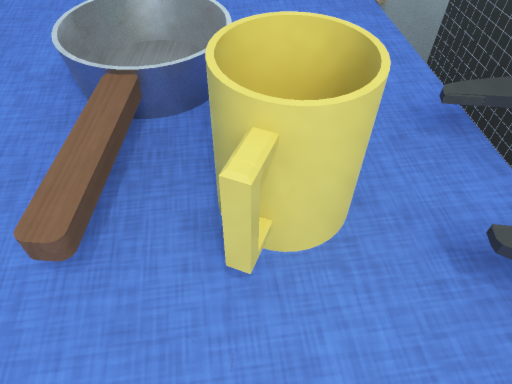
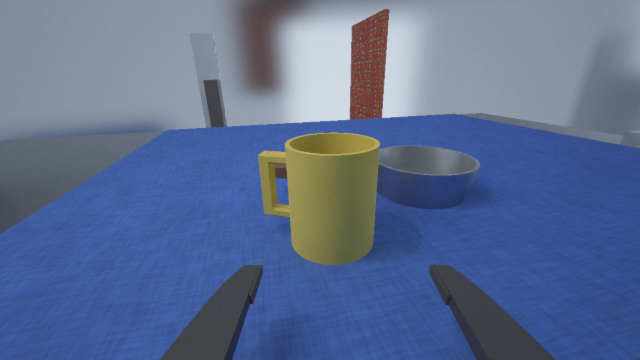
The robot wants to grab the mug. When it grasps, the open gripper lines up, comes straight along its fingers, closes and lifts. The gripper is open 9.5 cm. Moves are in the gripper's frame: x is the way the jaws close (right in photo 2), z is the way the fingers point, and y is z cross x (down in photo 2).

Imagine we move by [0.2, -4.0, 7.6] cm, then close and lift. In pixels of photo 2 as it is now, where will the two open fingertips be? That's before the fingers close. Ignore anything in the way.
[281, 161] and [403, 160]

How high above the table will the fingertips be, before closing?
8.0 cm

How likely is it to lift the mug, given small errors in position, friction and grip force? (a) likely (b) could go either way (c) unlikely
a

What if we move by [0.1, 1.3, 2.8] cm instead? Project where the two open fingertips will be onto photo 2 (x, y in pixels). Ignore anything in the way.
[274, 256] and [412, 255]

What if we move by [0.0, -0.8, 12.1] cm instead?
[289, 178] and [385, 177]

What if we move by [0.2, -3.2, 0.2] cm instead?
[262, 218] and [440, 217]

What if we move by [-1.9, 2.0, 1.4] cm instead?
[242, 277] and [388, 277]

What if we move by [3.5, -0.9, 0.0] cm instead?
[323, 255] and [496, 255]

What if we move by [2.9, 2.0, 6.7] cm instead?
[317, 233] and [431, 232]

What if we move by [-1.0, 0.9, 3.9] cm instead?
[262, 241] and [393, 241]

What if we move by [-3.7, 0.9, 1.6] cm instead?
[212, 261] and [358, 261]
